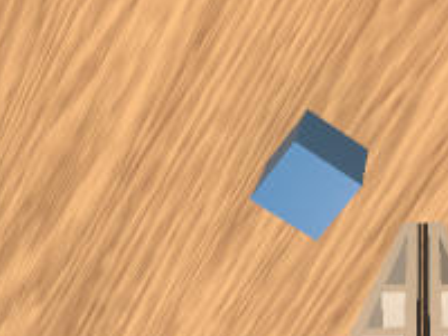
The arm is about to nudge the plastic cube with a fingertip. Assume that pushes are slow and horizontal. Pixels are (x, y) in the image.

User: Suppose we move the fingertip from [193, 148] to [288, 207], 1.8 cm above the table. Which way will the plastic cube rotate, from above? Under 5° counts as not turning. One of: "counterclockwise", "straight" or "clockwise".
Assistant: counterclockwise
